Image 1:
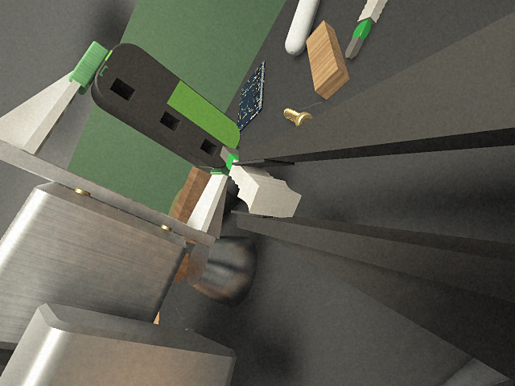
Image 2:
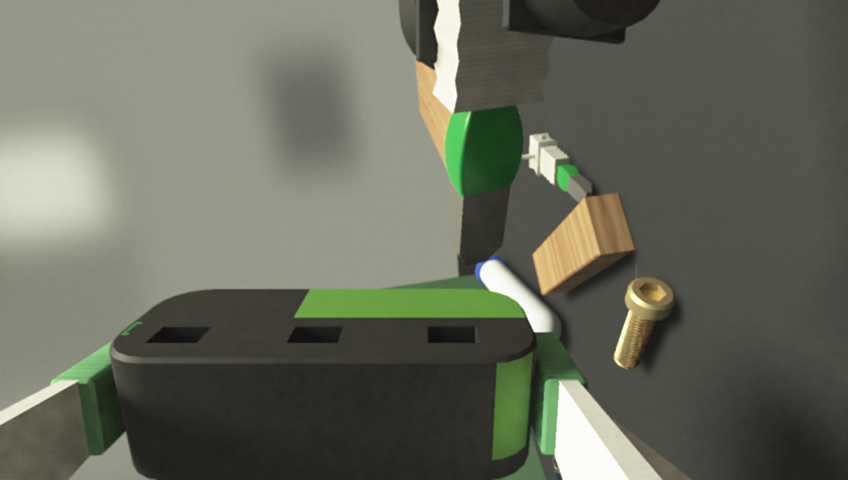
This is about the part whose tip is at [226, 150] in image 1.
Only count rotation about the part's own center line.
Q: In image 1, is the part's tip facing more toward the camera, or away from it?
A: Away
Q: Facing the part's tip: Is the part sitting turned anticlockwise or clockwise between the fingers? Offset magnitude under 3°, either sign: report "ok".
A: Anticlockwise
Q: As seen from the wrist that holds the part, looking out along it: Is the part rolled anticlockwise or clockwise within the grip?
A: Clockwise
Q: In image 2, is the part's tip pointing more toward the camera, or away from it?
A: Away
